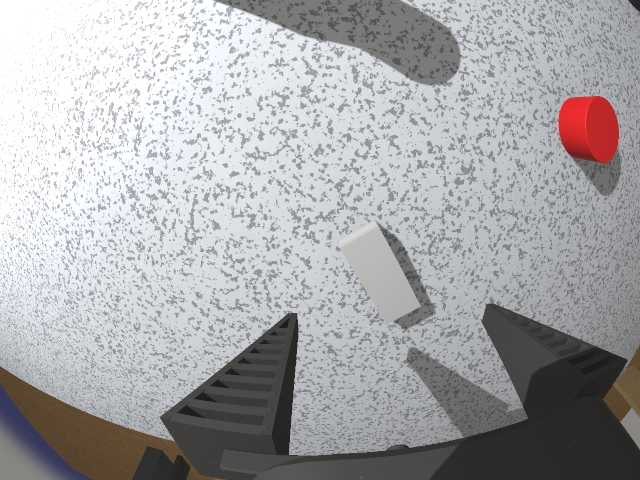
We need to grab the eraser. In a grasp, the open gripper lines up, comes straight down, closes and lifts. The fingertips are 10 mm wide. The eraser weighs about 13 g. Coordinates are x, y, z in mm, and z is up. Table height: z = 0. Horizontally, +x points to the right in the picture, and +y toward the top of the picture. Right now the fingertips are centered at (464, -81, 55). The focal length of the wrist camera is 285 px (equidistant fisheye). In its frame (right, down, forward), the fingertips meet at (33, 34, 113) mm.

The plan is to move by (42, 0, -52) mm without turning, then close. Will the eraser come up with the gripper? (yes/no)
no
